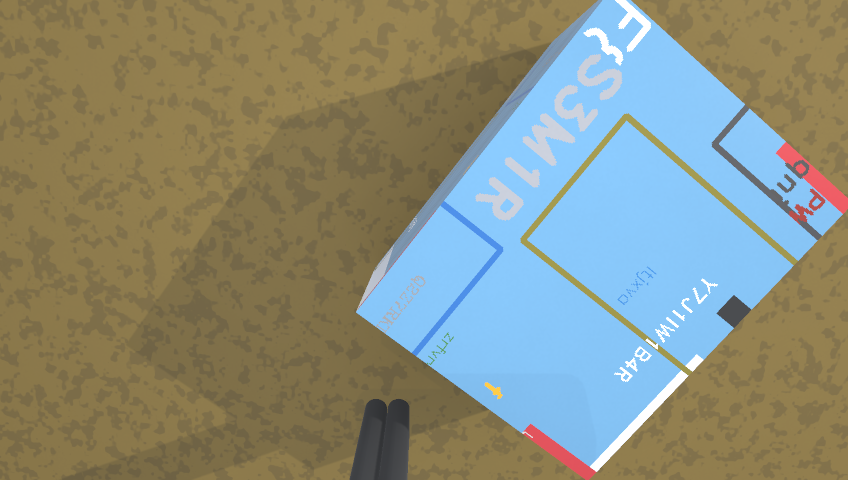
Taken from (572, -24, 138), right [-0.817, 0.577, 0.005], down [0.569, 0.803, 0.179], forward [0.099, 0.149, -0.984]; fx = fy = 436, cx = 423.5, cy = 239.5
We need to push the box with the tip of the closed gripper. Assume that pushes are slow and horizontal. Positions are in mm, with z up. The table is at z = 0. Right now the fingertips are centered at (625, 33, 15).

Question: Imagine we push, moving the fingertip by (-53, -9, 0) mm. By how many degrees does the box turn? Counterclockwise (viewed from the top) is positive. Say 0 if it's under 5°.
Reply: 0

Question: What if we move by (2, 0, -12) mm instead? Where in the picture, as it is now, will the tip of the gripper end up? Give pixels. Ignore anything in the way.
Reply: (385, 399)

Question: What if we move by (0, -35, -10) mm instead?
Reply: (326, 316)

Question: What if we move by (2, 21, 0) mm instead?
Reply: (422, 467)
